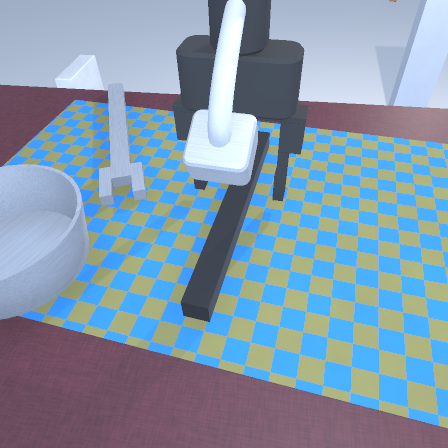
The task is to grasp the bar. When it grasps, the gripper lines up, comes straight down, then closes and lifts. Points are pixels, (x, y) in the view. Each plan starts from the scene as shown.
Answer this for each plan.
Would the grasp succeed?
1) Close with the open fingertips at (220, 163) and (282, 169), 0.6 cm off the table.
Yes
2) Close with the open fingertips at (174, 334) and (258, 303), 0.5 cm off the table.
No
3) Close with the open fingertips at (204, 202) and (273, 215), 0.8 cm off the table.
Yes
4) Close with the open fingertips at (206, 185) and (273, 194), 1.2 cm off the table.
Yes
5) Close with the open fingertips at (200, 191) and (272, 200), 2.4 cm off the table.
No
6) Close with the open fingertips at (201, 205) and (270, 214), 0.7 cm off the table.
Yes
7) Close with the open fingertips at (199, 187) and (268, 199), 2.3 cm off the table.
No
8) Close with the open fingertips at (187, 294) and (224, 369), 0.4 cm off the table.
No
